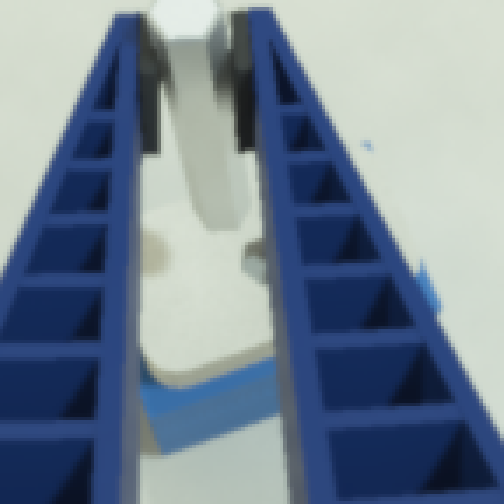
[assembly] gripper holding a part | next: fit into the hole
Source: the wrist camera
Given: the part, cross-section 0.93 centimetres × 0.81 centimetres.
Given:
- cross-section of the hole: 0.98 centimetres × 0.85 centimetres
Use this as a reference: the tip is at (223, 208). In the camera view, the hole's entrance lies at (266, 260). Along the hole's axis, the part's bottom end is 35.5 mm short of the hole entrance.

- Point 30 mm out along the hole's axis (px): (269, 213)
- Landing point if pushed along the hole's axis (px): (224, 264)
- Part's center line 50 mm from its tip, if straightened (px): (220, 96)
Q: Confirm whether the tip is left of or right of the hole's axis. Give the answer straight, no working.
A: Left
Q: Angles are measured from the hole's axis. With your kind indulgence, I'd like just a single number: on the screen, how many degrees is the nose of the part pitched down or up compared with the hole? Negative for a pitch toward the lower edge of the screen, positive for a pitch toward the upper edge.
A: -2.9°
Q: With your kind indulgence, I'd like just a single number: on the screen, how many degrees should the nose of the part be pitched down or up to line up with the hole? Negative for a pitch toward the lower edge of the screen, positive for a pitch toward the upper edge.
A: +2.9°
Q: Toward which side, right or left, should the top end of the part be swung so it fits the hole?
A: right
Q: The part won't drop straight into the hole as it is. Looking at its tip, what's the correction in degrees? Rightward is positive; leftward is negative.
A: -3.4°
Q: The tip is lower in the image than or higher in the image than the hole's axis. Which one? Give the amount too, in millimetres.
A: Lower, 1 mm
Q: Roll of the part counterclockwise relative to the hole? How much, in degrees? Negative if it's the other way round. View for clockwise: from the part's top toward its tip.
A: -18.4
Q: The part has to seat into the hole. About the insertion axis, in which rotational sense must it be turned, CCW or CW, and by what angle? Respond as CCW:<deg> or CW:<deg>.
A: CCW:18.4
